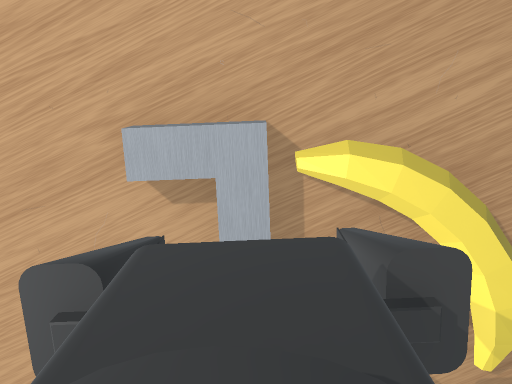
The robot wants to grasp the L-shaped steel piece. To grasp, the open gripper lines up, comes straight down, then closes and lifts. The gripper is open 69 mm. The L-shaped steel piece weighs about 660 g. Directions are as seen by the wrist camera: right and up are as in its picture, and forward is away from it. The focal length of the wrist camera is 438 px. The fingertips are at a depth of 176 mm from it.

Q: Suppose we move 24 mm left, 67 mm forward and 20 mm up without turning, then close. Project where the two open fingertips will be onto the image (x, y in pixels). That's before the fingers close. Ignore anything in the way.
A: (145, 191) and (270, 185)

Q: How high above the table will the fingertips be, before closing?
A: 7 mm

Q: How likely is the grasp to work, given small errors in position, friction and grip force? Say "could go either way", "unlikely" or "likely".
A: could go either way
